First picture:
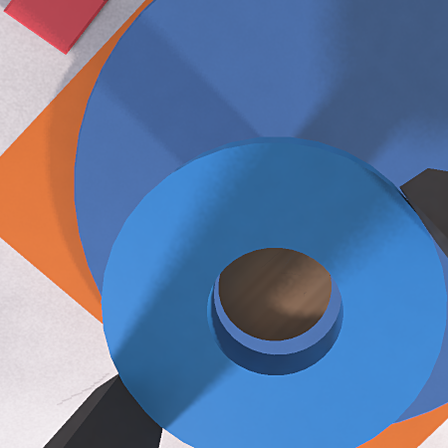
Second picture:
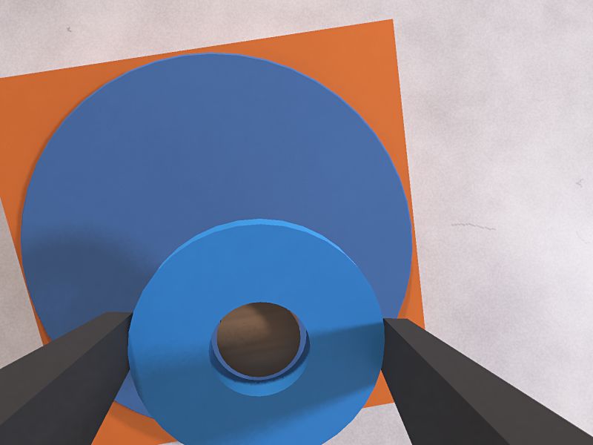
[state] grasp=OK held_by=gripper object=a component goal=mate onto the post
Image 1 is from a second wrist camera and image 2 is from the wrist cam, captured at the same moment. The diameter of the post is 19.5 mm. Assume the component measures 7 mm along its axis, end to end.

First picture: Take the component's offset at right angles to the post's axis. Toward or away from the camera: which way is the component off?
Away from the camera

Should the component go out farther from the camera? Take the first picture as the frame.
No

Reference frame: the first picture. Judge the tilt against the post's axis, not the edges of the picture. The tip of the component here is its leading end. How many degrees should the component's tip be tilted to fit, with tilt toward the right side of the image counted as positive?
-2°

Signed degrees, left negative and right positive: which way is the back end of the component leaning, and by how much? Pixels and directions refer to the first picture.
-2°

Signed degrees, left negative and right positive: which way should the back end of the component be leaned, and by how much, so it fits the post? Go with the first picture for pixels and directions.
+2°

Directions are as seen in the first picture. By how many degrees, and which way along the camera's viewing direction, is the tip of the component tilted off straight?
2° toward the camera

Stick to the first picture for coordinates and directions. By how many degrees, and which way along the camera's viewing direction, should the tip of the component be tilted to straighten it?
2° away from the camera
